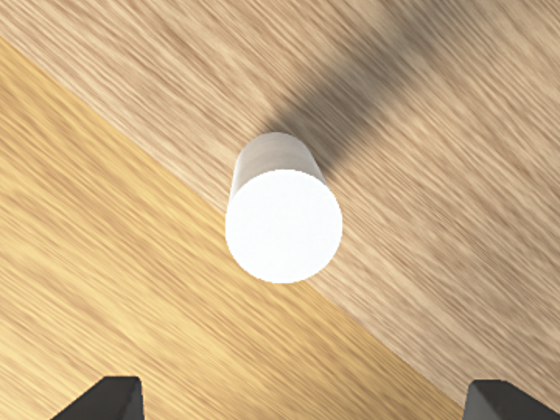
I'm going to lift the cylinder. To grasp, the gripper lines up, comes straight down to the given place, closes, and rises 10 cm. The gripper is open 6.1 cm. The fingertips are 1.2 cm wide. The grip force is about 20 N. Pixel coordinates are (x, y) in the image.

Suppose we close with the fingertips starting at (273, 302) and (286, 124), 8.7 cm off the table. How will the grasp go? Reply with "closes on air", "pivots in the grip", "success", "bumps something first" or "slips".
success
